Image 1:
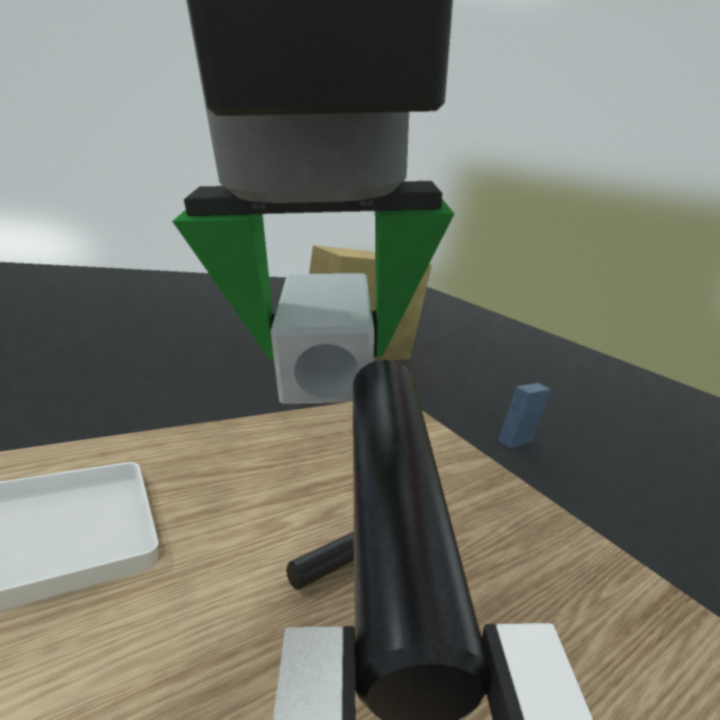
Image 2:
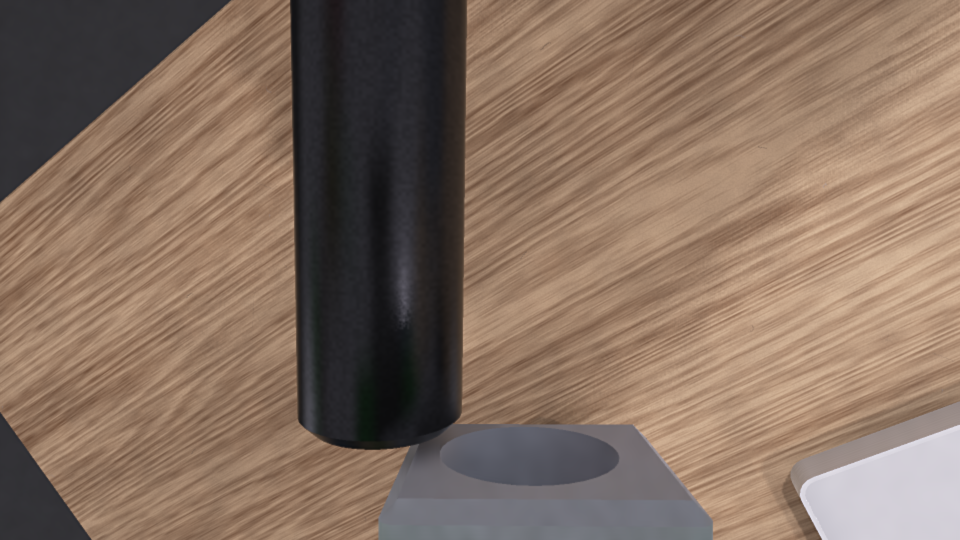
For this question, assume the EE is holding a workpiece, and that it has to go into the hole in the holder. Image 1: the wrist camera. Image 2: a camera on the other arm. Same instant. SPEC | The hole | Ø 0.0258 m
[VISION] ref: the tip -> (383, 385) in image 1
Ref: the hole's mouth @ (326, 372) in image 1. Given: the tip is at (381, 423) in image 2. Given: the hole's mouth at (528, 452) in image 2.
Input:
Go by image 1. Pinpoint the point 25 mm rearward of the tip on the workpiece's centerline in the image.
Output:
(388, 421)
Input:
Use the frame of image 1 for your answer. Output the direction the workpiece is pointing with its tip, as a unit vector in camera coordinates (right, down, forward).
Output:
[-0.02, -0.45, 0.89]
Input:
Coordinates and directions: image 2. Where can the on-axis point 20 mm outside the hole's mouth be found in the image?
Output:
(528, 314)
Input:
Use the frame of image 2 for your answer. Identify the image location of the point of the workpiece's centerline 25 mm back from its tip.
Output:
(381, 260)
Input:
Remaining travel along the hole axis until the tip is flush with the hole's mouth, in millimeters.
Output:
2.8 mm
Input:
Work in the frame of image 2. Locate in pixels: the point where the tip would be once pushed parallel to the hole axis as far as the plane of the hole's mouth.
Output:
(381, 441)
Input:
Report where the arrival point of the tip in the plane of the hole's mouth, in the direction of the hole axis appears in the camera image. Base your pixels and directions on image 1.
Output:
(382, 381)
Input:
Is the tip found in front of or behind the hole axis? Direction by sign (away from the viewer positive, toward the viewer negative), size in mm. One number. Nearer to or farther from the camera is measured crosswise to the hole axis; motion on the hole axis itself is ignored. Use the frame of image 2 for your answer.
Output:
6.3
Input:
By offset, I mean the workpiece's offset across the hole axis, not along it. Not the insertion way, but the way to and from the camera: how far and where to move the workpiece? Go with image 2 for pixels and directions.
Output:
6.3 mm closer to the camera
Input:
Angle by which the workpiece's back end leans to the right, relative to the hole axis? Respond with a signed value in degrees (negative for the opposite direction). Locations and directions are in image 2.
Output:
1
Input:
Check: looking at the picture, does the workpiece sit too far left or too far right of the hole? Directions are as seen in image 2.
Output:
Too far left
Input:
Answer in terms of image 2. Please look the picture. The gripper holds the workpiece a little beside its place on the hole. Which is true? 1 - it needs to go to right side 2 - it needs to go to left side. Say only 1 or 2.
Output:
1
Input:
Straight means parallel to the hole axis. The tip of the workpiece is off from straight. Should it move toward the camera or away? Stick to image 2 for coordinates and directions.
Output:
toward
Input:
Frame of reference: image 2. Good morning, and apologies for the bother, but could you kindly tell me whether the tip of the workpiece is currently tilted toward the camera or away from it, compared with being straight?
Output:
Away
